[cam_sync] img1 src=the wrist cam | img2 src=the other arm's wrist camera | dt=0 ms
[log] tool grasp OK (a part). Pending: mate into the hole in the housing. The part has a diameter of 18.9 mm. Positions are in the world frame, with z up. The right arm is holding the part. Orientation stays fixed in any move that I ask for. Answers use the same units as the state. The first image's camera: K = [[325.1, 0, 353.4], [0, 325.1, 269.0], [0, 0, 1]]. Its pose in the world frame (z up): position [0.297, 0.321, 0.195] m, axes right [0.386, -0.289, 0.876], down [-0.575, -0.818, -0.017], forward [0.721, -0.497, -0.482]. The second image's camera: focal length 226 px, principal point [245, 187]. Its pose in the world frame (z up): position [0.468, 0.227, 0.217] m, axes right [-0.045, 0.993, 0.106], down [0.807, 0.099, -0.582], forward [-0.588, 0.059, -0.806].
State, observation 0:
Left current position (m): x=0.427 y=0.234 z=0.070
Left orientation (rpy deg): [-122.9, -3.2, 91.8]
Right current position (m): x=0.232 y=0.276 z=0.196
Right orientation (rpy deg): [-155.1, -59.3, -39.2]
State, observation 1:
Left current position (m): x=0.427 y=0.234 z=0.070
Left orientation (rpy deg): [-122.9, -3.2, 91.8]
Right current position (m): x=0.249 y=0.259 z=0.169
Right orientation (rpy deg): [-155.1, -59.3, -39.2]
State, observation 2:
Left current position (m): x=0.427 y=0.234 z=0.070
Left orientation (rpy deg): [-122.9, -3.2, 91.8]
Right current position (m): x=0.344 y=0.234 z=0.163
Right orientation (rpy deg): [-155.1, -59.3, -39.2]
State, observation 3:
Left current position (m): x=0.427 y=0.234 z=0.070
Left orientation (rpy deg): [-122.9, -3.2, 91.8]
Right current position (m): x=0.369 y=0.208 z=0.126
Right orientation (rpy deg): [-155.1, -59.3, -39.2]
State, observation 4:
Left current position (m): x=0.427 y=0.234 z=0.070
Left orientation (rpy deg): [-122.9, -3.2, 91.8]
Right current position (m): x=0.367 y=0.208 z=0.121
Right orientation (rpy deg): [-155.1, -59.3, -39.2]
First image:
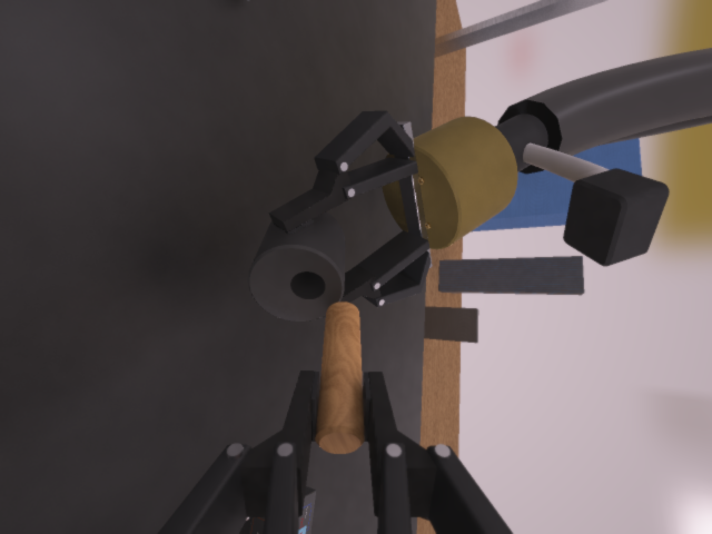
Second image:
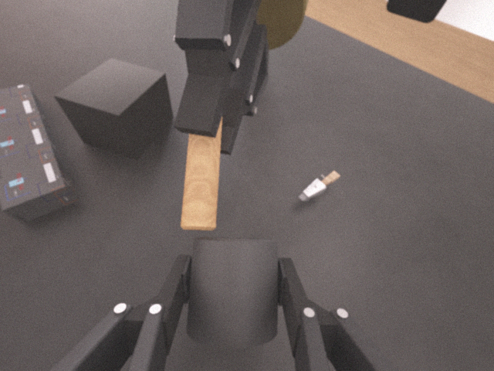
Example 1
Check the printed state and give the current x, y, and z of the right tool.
x=0.367 y=0.208 z=0.121
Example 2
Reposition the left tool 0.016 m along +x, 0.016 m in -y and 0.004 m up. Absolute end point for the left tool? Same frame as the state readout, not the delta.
x=0.443 y=0.218 z=0.074
